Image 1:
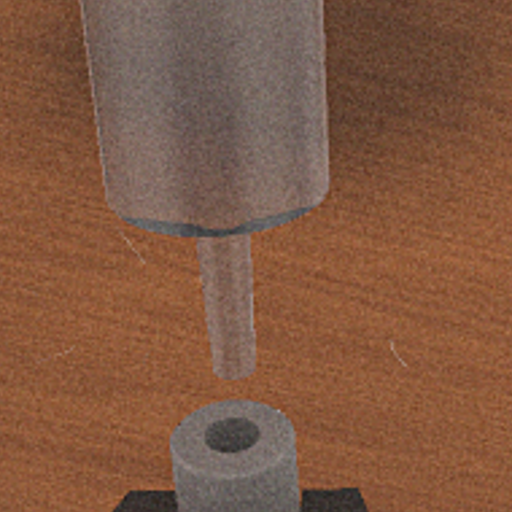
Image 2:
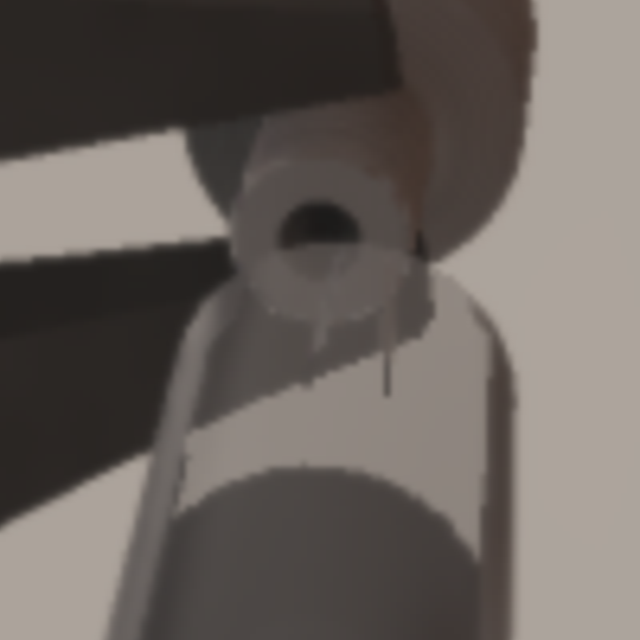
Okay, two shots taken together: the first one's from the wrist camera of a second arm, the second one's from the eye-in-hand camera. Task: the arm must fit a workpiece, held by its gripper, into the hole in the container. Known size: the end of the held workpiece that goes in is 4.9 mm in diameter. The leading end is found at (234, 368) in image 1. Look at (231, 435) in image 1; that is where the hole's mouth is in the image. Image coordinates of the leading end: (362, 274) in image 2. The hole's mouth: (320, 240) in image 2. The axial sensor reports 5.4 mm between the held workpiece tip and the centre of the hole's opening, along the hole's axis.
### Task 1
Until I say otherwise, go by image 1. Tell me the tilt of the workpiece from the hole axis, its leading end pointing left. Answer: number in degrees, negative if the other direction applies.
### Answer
+1
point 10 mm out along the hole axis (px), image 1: (222, 346)
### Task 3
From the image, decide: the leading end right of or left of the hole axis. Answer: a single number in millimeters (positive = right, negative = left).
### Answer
+1
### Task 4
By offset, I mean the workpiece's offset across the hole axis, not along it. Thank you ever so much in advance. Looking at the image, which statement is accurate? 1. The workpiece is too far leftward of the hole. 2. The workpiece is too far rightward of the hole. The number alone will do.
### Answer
2
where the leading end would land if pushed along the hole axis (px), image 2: (370, 241)
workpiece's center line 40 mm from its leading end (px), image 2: (321, 580)
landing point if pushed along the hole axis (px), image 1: (238, 414)
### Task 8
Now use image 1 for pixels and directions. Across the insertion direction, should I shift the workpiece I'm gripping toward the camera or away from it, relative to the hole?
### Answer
I should shift it toward the camera.
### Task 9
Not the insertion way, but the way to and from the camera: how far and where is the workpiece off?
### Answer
3 mm too far from the camera
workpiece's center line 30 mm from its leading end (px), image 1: (207, 58)
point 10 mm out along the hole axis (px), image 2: (303, 301)
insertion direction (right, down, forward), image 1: [0.02, 0.84, 0.54]
